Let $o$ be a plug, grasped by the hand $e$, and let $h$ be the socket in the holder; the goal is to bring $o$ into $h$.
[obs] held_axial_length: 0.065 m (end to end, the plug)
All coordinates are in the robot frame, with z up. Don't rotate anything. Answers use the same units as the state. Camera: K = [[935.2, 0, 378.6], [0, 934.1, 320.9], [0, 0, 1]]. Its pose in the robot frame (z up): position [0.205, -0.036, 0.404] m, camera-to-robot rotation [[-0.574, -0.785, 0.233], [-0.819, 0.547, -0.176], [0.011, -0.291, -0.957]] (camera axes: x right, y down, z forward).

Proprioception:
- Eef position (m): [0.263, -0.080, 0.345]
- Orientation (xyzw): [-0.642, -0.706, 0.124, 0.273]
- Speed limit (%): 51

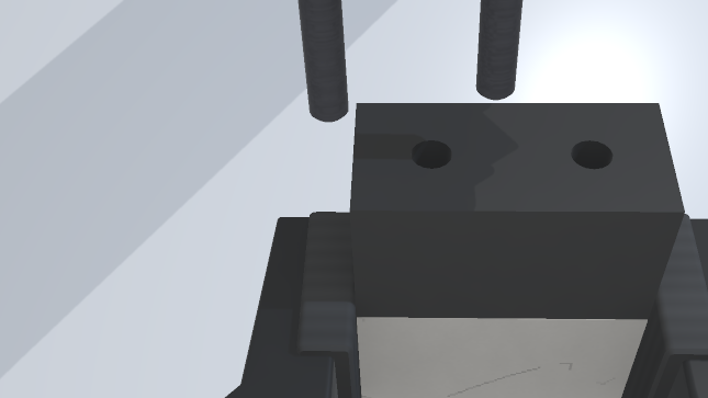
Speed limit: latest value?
51%
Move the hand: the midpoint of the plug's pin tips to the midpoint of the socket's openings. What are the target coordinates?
[0.254, -0.088, 0.338]
